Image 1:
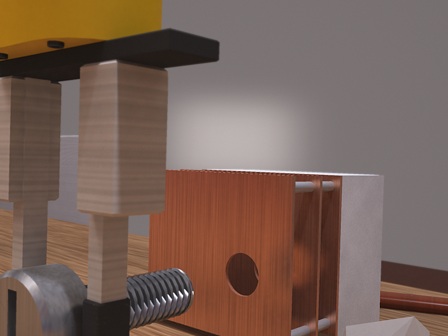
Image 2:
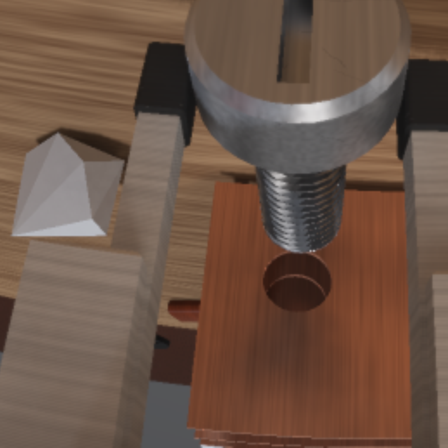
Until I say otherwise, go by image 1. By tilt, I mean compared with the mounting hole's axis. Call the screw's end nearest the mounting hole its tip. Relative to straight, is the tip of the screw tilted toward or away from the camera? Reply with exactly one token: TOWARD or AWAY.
AWAY
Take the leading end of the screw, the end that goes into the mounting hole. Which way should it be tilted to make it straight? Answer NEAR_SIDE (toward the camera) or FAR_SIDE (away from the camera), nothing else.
NEAR_SIDE
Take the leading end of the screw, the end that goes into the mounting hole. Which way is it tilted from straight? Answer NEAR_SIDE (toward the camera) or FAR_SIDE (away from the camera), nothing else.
FAR_SIDE
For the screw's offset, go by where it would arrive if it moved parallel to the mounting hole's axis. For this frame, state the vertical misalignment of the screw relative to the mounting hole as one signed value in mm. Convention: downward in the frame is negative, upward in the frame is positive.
-1 mm
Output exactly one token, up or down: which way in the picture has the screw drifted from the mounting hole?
down
